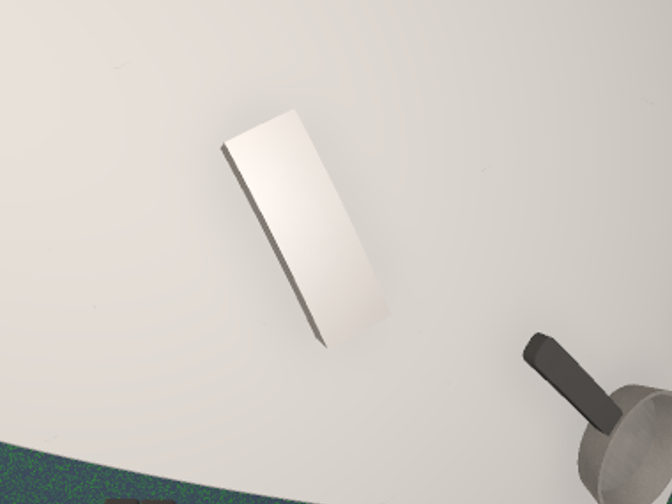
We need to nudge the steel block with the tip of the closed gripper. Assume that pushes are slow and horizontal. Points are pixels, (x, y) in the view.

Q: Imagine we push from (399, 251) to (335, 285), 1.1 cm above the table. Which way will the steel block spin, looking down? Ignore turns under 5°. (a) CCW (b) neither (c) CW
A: c
